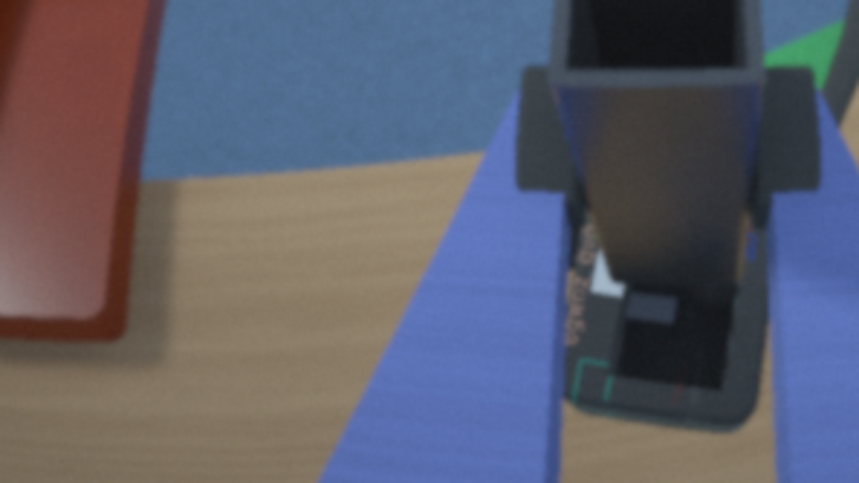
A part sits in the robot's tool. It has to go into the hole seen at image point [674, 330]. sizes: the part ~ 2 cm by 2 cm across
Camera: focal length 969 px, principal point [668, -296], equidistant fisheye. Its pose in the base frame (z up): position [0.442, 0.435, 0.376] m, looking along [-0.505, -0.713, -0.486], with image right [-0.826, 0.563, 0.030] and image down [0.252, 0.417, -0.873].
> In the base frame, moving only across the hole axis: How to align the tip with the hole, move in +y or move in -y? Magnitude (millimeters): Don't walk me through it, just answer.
+y, 9.6 mm
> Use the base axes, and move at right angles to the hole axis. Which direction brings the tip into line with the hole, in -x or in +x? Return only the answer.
+x
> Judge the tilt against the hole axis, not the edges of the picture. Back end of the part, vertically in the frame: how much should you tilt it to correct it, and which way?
3°, down
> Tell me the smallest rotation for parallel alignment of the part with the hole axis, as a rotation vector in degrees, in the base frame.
[-3, 1, 0]
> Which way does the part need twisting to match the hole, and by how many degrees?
Clockwise, 9°
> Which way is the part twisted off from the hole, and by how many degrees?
Counterclockwise, 9°
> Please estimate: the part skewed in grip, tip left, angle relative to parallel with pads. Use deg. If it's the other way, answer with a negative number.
-2
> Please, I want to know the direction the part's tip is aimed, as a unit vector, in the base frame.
[-0.16, -0.12, -0.98]
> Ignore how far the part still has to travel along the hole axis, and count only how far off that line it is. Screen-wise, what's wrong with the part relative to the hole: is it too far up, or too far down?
It's too far up on the screen.
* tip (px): [675, 224]
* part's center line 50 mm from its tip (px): [663, 78]
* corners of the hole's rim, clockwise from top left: [626, 269], [739, 284], [724, 391], [606, 375]
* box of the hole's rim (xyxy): [606, 269, 739, 391]
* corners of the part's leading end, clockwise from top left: [611, 167], [738, 165], [742, 282], [608, 284]
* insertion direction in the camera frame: [0.01, 0.73, 0.68]
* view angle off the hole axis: 10°
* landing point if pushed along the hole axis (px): [675, 267]
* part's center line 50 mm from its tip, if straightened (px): [672, 97]
